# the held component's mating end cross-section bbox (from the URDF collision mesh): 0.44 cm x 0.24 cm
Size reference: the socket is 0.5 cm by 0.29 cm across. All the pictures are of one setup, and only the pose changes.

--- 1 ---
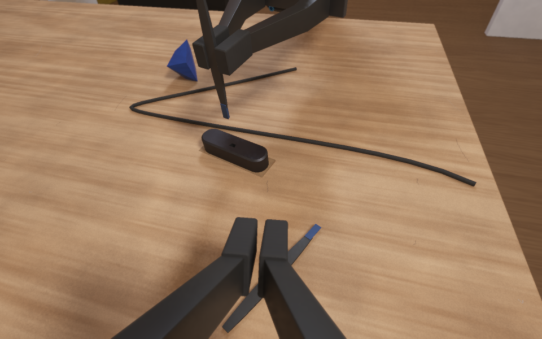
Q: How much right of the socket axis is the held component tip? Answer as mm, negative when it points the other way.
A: 0.3
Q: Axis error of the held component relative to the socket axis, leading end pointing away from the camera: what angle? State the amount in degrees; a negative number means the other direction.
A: 0

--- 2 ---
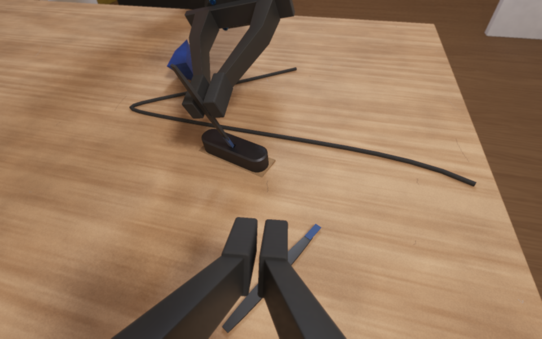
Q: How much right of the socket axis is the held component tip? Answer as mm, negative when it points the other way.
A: -0.8
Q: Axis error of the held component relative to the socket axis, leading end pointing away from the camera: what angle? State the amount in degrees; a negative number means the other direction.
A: 6

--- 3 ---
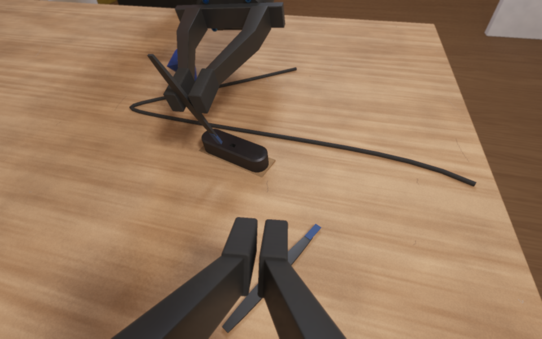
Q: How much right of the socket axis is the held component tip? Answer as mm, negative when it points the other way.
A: -8.7
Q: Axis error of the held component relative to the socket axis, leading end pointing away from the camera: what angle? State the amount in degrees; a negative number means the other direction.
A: 3

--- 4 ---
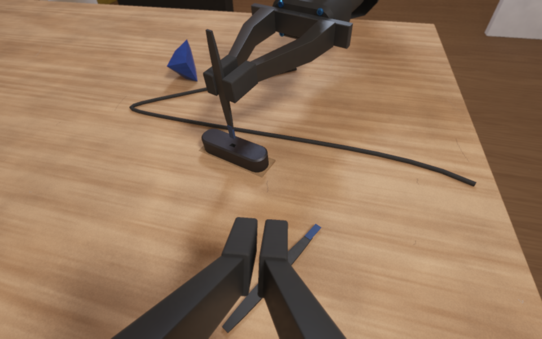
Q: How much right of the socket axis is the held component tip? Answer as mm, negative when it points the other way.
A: 1.4
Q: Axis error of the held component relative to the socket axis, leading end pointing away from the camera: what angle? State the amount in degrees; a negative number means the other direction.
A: 0

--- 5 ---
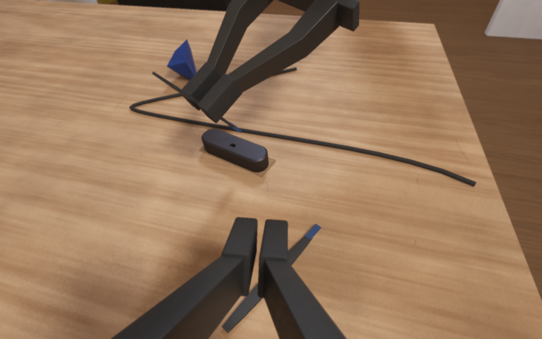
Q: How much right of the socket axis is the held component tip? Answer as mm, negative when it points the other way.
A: 7.0
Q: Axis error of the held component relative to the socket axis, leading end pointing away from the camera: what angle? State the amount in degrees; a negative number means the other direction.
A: 18

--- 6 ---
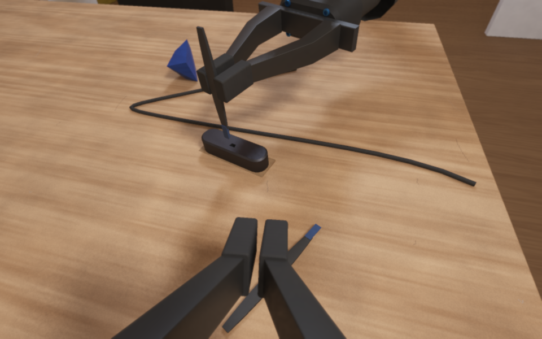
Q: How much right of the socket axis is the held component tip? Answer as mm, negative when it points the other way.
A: -2.3
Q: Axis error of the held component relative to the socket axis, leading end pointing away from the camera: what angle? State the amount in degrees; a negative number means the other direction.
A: 0

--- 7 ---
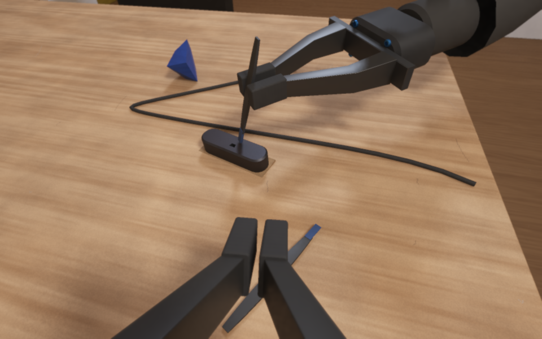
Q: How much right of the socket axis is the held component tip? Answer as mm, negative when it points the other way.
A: 6.2

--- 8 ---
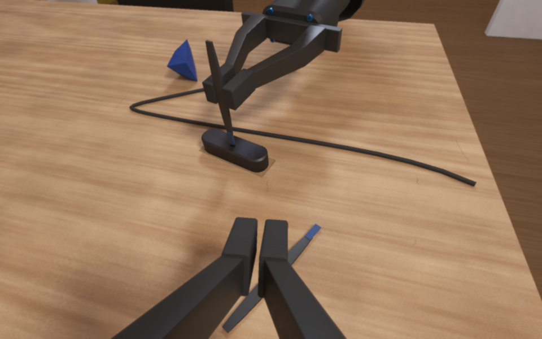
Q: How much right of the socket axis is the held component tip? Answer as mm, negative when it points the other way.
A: 0.0
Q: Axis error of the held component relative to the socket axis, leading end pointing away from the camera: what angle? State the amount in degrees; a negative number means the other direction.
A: 0
